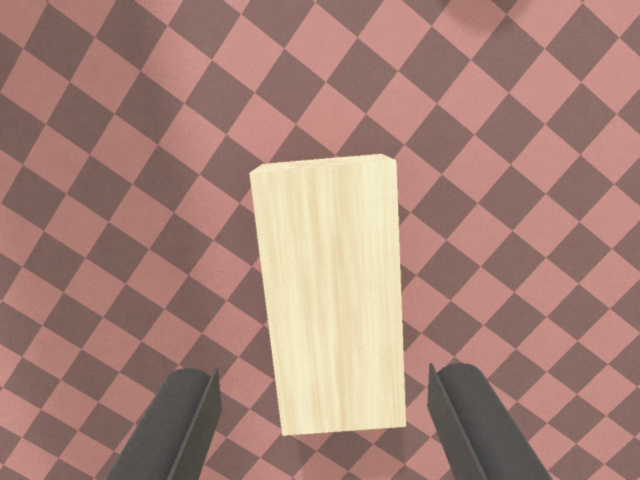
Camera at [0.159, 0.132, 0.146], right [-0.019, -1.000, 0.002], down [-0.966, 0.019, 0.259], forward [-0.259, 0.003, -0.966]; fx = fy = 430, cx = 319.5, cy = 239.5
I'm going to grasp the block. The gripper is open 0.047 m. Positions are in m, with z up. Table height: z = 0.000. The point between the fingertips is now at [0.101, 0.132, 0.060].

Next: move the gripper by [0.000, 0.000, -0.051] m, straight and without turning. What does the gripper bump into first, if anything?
The block
